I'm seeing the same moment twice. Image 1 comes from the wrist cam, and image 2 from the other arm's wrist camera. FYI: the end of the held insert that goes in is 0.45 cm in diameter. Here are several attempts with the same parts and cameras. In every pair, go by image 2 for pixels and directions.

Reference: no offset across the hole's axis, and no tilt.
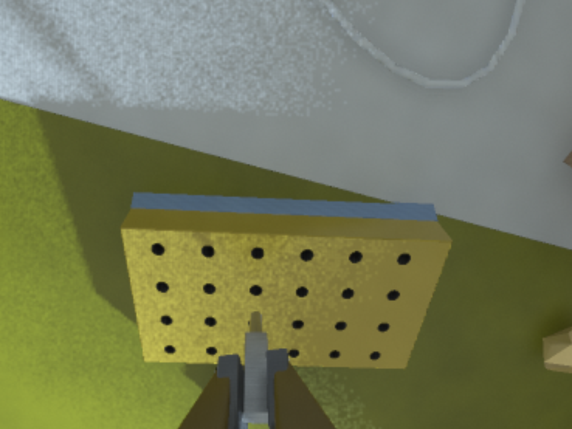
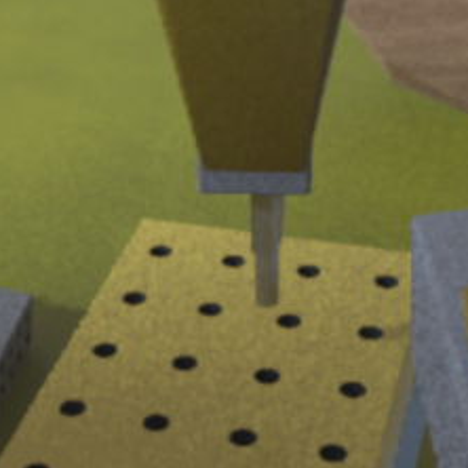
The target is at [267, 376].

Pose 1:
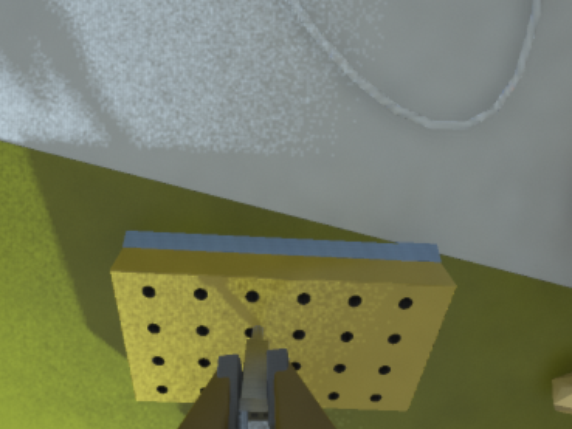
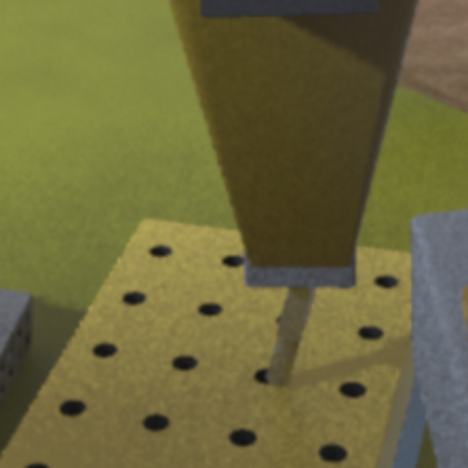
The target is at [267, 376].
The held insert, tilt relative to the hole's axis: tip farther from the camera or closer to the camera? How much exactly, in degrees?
Farther, 1.5 degrees
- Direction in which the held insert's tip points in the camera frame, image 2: [-0.14, 0.81, 0.56]

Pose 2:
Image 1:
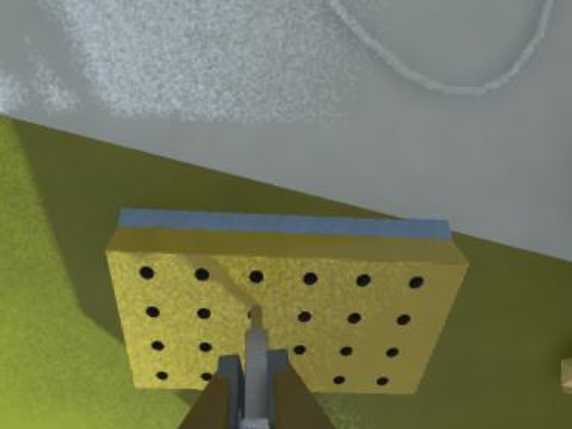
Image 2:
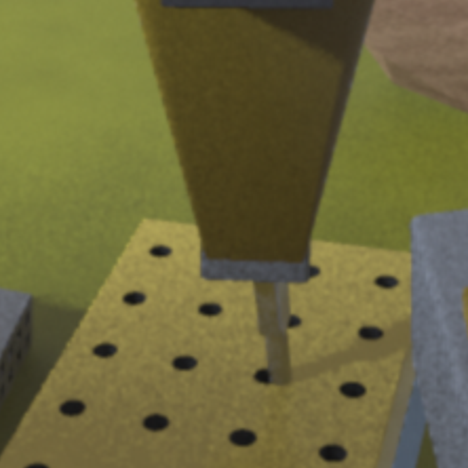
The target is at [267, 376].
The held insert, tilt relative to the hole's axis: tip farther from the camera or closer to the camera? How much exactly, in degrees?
Closer, 1.3 degrees
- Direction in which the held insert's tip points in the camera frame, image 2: [0.14, 0.85, 0.50]

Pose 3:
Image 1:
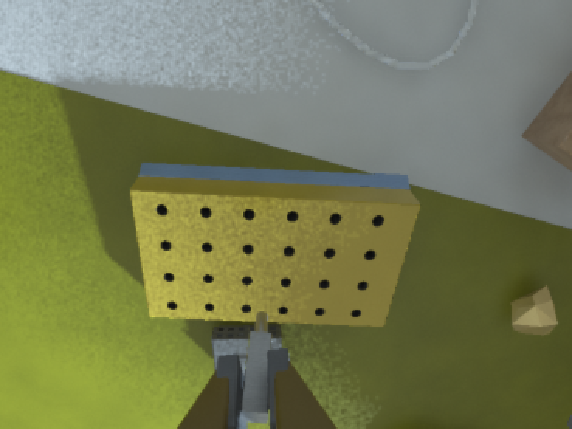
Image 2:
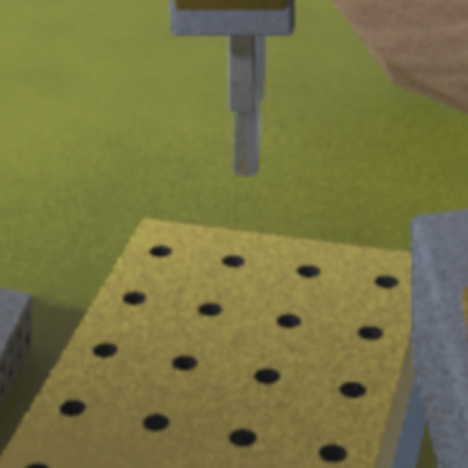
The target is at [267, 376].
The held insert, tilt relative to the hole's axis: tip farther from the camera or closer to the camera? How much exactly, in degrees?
Closer, 2.3 degrees
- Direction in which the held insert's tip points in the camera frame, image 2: [0.04, 0.87, 0.50]
